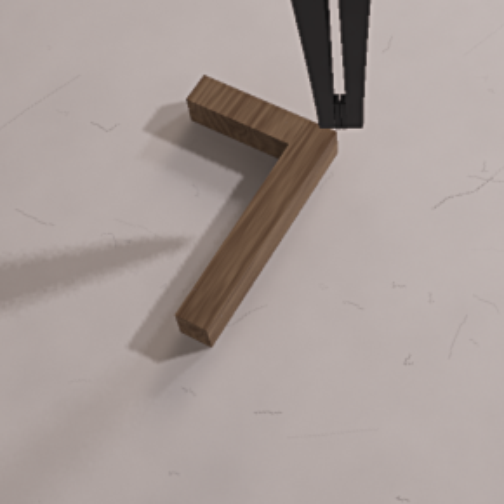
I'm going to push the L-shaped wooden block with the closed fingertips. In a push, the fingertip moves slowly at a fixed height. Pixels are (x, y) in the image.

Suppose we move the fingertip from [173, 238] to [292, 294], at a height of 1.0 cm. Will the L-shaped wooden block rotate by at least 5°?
Yes
